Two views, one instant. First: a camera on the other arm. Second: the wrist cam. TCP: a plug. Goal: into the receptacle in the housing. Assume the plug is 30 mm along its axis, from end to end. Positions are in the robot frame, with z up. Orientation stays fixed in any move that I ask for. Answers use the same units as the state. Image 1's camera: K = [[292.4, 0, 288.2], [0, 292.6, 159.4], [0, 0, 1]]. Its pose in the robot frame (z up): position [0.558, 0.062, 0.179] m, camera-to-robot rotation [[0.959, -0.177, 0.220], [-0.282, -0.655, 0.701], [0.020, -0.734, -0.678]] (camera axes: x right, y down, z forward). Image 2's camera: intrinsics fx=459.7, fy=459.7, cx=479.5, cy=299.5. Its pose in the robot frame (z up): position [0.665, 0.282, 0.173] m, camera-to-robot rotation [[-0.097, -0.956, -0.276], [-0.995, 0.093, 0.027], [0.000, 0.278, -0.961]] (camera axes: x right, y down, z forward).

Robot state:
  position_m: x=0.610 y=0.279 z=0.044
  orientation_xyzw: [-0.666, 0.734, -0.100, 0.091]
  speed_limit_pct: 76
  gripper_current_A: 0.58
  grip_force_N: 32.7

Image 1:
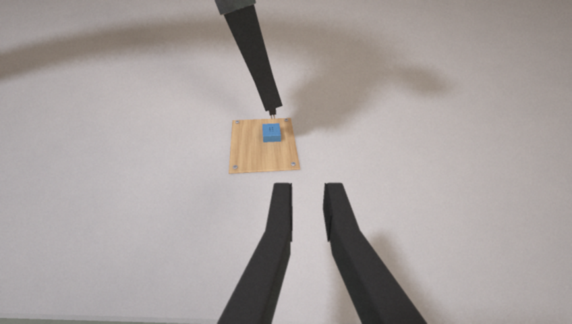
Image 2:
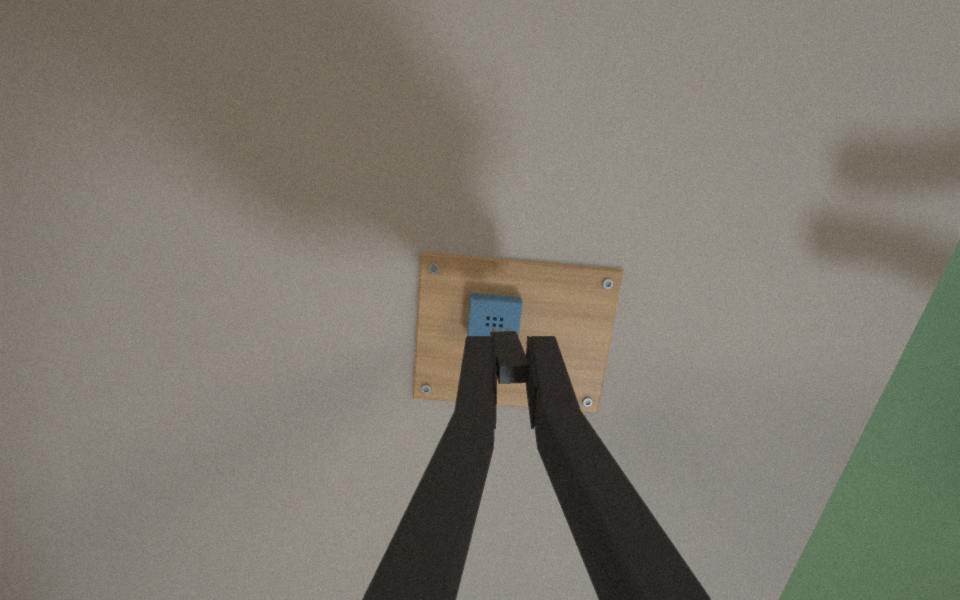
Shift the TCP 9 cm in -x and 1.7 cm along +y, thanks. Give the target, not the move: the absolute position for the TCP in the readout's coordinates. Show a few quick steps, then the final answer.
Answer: Now at x=0.610 y=0.279 z=0.044
Move by x=-0.090 y=0.017 z=0.000
x: 0.610 - 0.090 = 0.520
y: 0.279 + 0.017 = 0.296
z: 0.044 + 0.000 = 0.044
Answer: x=0.520 y=0.296 z=0.044
